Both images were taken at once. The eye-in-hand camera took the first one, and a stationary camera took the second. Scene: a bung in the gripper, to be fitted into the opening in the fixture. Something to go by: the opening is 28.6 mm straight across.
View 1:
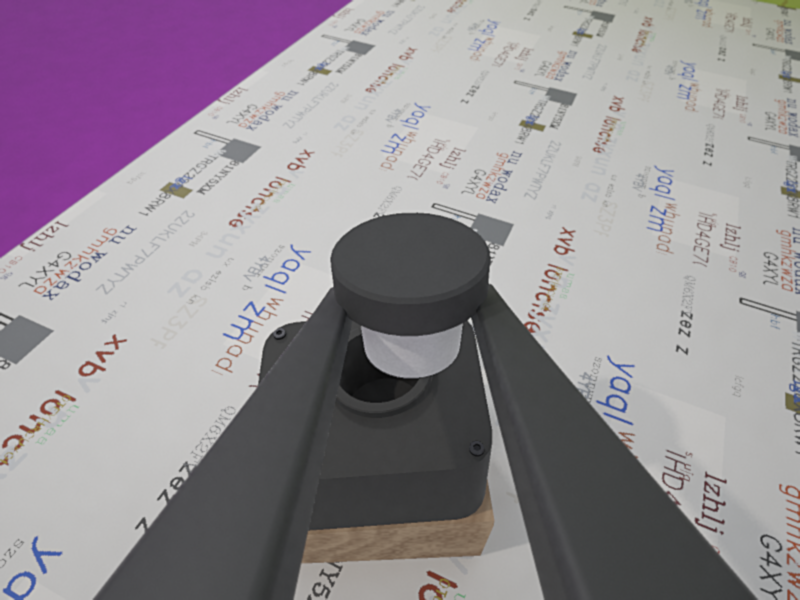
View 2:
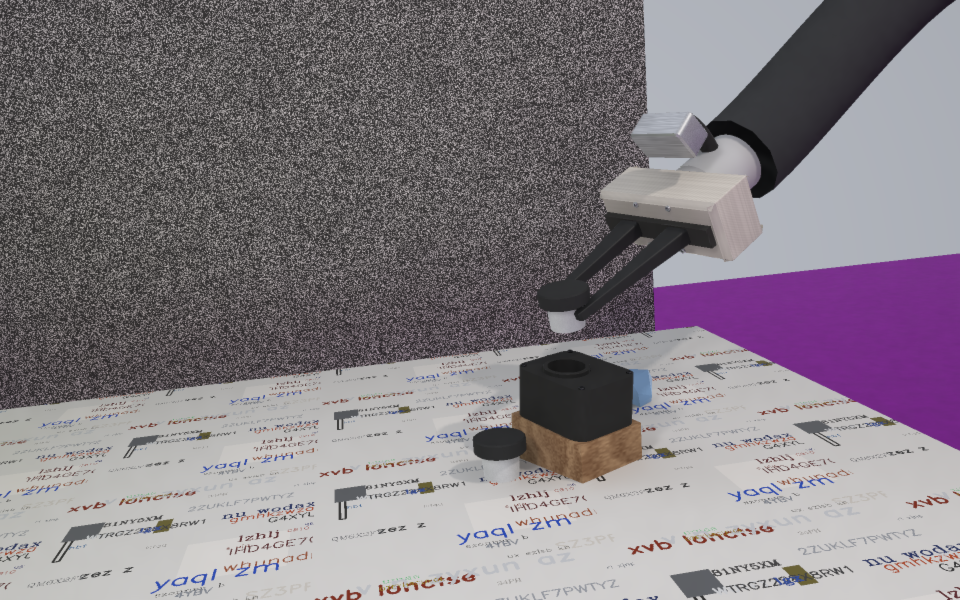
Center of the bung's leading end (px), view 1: (412, 343)
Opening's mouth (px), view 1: (378, 364)
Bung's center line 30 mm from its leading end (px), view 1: (410, 251)
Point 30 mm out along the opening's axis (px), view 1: (369, 303)
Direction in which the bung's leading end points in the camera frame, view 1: [0.03, 0.78, 0.62]
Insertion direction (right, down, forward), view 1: [0.06, 0.67, 0.74]
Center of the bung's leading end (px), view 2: (568, 326)
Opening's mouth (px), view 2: (566, 365)
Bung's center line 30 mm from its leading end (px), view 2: (562, 288)
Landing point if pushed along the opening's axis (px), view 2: (567, 358)
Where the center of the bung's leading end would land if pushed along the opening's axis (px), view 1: (415, 393)

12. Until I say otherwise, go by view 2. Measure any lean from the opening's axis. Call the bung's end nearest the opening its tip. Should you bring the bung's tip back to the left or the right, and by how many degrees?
The left, 8°

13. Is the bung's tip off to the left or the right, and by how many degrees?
The right, 8°

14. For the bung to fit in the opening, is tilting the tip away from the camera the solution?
No

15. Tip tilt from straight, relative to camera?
5° away from the camera.

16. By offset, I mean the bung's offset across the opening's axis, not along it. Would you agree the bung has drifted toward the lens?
No

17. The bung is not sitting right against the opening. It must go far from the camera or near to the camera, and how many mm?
Near to the camera, by 16.2 mm.

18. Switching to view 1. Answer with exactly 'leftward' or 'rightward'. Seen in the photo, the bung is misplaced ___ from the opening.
rightward

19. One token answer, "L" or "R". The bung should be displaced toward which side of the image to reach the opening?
L
